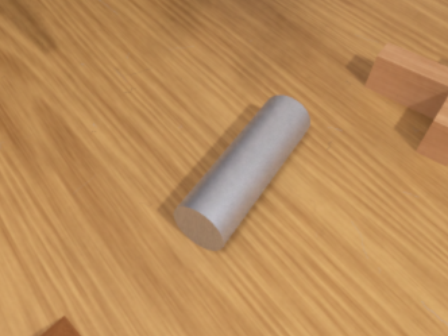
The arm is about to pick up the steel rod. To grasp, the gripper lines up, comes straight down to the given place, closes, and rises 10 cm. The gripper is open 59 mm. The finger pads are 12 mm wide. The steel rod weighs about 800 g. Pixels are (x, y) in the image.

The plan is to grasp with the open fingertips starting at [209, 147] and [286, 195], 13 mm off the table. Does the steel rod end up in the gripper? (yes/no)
yes
